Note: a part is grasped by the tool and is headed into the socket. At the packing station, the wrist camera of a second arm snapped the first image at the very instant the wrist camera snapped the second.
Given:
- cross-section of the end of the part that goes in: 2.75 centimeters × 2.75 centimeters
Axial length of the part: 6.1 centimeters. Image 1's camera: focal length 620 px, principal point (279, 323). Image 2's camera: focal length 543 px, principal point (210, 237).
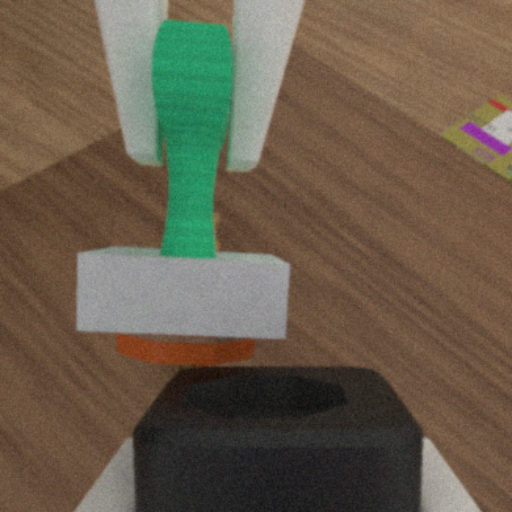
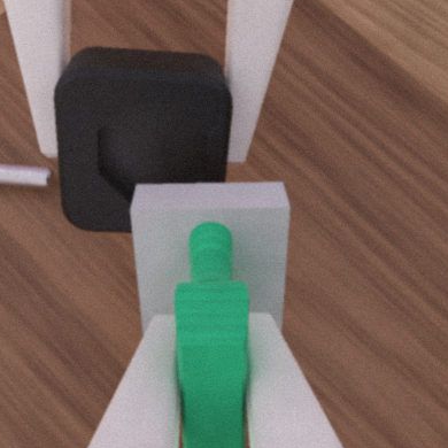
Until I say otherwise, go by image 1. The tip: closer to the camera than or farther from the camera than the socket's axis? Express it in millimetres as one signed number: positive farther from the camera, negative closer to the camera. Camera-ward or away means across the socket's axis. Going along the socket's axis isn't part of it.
23.4
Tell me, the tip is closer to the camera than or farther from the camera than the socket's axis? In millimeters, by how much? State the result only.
23.4 mm farther
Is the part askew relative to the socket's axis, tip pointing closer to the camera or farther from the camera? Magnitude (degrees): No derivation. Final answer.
0°
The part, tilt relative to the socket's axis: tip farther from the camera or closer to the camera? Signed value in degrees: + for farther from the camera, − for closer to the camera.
0
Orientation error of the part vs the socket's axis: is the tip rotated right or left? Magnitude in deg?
3° left
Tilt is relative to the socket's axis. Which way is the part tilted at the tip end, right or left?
Left
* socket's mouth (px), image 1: (264, 394)
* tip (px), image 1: (187, 351)
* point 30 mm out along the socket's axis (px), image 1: (264, 222)
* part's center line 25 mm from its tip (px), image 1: (191, 231)
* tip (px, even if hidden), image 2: (210, 236)
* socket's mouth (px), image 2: (152, 156)
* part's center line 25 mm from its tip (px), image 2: (211, 290)
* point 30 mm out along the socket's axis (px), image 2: (149, 211)
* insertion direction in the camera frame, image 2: [-0.06, -0.52, 0.85]
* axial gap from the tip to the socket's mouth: 3.4 mm
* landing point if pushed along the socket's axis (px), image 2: (209, 230)
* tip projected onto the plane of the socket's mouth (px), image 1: (187, 367)
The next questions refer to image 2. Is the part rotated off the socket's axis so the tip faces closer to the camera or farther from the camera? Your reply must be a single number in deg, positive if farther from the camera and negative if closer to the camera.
0
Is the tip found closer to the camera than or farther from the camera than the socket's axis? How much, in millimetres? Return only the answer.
23.4 mm farther
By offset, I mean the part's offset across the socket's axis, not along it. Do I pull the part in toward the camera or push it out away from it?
Pull it in toward the camera, 23.4 mm.
